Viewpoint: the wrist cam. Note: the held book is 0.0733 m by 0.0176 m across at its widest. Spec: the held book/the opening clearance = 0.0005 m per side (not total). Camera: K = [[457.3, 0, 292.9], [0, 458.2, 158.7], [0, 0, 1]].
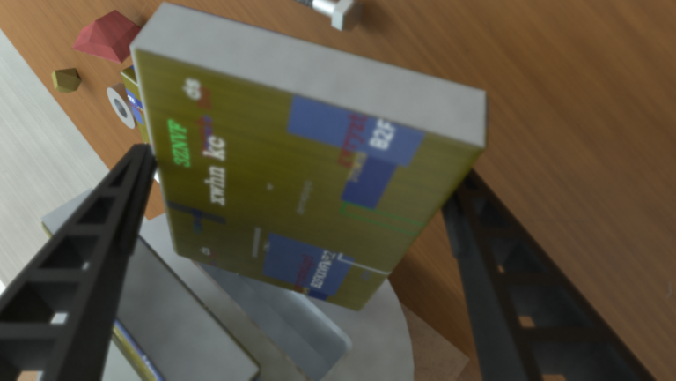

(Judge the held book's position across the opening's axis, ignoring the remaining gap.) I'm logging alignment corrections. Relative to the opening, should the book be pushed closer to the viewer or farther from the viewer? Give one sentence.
It should be pushed closer to the viewer.

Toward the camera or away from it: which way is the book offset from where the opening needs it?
Away

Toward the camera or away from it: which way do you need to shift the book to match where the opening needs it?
Toward

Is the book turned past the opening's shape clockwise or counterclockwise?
counterclockwise

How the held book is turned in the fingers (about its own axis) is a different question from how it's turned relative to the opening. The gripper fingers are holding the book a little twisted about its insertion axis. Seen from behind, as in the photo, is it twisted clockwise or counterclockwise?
Clockwise

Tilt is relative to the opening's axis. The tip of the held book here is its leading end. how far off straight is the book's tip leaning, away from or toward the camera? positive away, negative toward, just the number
+7°

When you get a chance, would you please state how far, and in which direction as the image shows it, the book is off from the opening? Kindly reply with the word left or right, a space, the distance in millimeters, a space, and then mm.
right 4.4 mm

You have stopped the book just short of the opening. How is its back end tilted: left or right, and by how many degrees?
Right, 5°

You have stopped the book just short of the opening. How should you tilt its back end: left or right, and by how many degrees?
Left, 5°

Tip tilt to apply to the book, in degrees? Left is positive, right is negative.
-5°
